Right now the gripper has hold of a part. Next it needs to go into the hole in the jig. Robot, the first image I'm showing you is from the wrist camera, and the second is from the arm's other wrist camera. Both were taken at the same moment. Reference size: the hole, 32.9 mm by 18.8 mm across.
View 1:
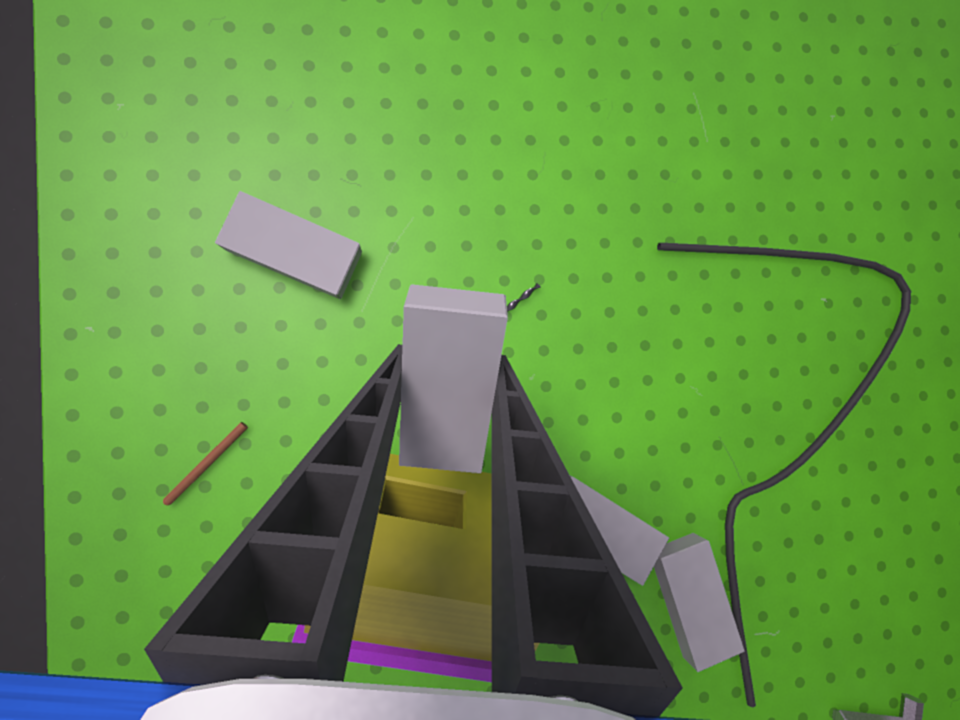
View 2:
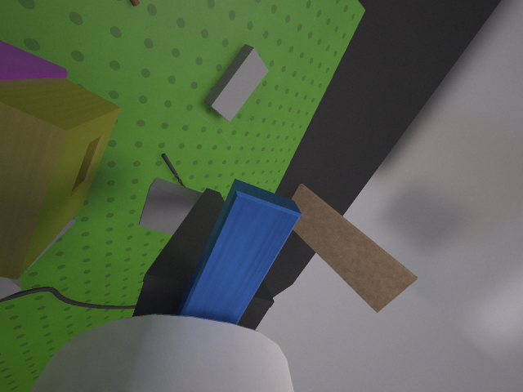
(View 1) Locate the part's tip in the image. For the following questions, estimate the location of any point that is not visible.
(441, 456)
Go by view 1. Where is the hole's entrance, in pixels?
(423, 501)
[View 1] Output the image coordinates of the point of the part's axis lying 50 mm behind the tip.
(454, 329)
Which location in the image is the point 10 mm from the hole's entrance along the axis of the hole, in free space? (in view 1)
(429, 482)
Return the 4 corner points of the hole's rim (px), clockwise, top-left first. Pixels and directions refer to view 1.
(386, 477), (464, 492), (463, 526), (378, 511)
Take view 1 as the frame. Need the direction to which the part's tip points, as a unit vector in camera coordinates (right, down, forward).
[-0.11, 0.82, 0.56]
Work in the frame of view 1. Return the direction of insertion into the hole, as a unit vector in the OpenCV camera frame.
[-0.25, 0.86, 0.44]
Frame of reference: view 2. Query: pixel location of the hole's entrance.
(87, 164)
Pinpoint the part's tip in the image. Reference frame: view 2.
(147, 201)
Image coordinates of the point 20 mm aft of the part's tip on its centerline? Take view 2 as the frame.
(181, 211)
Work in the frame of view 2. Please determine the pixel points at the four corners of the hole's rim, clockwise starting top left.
(89, 144), (103, 135), (86, 181), (70, 195)
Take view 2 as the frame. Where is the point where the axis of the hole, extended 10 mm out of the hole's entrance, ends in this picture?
(107, 172)
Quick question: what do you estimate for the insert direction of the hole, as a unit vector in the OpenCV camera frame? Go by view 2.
[-0.81, -0.39, -0.44]
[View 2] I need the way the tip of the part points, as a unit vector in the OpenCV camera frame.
[-0.90, -0.33, -0.29]
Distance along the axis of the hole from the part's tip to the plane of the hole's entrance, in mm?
35.4 mm
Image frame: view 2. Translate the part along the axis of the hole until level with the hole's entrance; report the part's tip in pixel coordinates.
(75, 174)
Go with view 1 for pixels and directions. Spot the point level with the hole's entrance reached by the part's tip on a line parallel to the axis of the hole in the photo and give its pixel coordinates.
(420, 529)
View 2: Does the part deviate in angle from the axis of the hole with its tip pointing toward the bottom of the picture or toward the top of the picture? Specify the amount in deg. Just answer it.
Down, 3 degrees
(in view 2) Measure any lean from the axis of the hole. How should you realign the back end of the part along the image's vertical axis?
Tilt it down
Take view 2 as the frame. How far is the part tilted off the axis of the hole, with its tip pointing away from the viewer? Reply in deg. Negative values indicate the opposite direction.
10
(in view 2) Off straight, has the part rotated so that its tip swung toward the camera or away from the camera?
Away from the camera
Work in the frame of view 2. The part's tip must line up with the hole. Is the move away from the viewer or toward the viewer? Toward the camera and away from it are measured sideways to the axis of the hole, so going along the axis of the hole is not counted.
Away
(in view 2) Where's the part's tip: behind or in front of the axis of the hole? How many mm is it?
In front, 12.5 mm
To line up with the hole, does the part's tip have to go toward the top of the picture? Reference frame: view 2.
Yes
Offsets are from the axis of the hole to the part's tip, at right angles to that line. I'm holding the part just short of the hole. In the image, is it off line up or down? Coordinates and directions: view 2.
down
